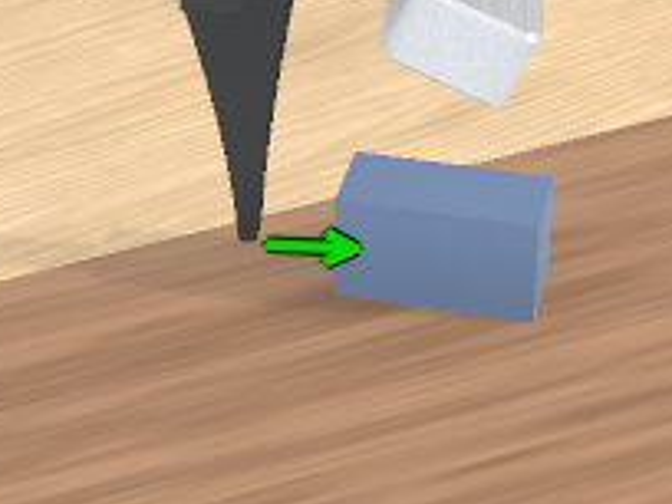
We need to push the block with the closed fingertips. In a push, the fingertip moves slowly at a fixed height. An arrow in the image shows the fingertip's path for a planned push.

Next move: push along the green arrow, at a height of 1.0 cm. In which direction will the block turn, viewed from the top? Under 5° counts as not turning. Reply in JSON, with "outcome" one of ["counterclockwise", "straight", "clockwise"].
{"outcome": "straight"}
